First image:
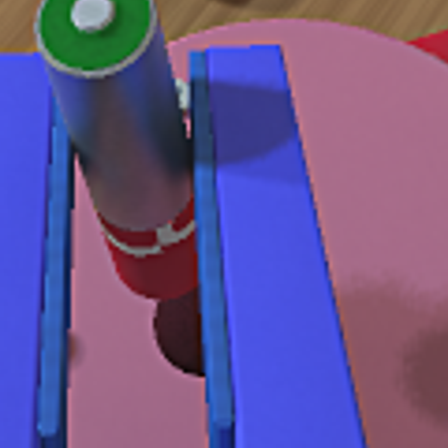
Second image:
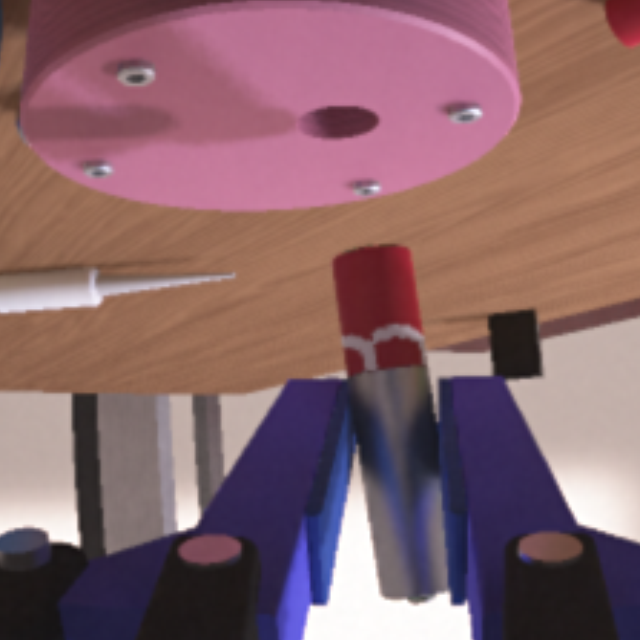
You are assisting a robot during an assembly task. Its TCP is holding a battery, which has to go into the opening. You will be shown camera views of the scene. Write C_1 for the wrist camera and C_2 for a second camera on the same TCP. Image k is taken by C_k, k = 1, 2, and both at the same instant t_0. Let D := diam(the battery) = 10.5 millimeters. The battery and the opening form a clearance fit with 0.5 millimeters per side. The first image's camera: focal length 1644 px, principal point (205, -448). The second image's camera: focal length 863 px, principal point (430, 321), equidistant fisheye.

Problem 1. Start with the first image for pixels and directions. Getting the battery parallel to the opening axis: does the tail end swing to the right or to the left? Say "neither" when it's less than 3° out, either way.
right
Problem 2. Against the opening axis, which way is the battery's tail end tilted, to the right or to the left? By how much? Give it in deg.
4° left
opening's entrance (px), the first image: (205, 322)
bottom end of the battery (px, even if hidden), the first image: (164, 249)
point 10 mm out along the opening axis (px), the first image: (200, 284)
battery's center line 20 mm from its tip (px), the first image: (135, 155)
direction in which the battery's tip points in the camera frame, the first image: [0.12, 0.73, 0.67]
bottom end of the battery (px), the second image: (370, 254)
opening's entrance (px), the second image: (337, 123)
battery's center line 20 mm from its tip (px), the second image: (392, 406)
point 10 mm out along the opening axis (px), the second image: (341, 191)
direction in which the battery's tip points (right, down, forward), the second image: [-0.15, -0.98, 0.15]
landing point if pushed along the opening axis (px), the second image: (361, 121)
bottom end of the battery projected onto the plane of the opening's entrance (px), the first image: (175, 322)
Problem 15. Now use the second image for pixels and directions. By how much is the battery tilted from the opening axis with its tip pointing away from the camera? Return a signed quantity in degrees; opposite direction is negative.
-1
